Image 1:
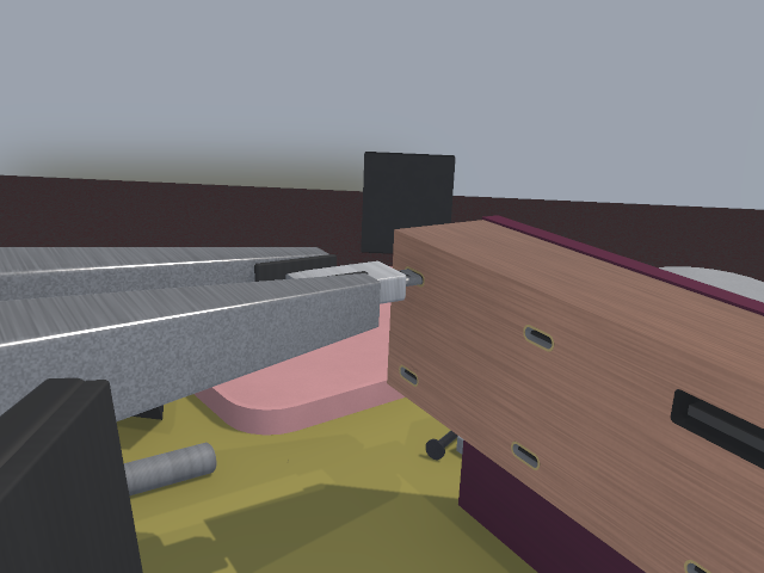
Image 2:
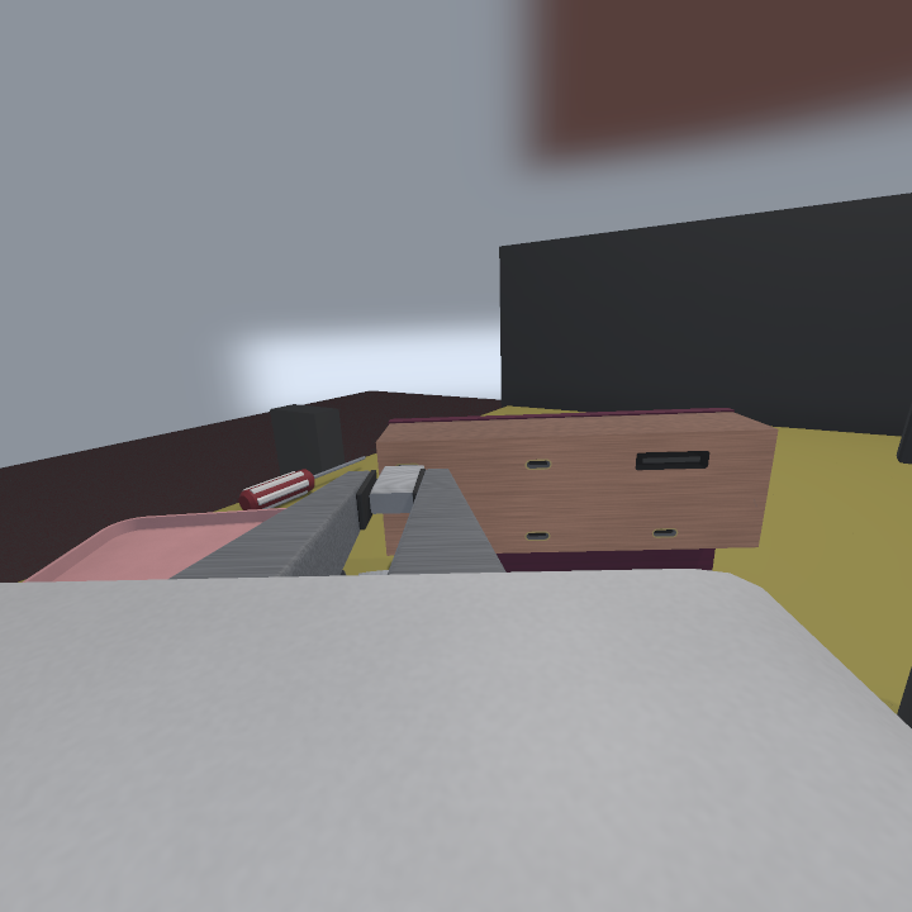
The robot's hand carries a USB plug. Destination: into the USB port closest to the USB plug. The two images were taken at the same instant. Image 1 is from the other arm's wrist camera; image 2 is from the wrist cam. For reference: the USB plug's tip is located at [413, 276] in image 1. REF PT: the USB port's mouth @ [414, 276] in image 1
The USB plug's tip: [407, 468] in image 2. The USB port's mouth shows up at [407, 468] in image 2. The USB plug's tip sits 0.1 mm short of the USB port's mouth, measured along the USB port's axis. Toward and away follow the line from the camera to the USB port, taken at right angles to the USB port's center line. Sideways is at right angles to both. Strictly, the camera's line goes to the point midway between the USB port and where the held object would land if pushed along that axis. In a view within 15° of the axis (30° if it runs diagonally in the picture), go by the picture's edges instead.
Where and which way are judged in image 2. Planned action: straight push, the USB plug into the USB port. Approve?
Yes. It's lined up and straight, so guide it straight in.

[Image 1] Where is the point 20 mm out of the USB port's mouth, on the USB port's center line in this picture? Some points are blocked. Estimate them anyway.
[349, 286]

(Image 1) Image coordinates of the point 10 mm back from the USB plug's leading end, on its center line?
[382, 281]

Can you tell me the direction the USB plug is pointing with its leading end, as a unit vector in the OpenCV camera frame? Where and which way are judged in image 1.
[0.85, -0.13, 0.52]

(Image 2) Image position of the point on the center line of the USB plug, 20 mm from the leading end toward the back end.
[399, 487]

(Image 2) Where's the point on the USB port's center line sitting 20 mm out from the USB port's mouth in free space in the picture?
[399, 486]

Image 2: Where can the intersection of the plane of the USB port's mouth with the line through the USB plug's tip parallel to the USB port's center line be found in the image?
[407, 468]

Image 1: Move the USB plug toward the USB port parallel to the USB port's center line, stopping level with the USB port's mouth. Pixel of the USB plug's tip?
[414, 276]
